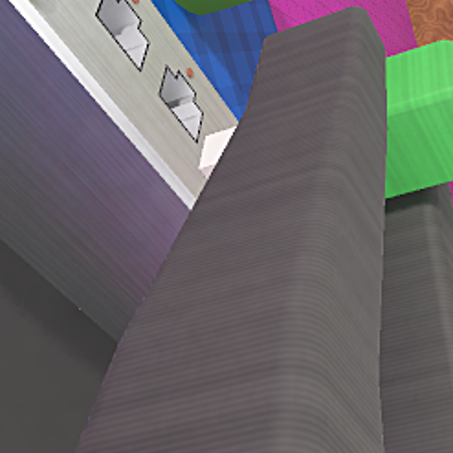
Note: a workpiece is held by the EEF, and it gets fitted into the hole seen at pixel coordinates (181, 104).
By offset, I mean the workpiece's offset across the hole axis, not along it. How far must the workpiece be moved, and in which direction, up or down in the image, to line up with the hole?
13.3 mm up

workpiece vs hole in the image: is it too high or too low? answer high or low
low

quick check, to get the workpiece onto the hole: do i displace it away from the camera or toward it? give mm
away from the camera, 24.4 mm

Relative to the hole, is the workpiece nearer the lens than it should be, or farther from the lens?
Nearer
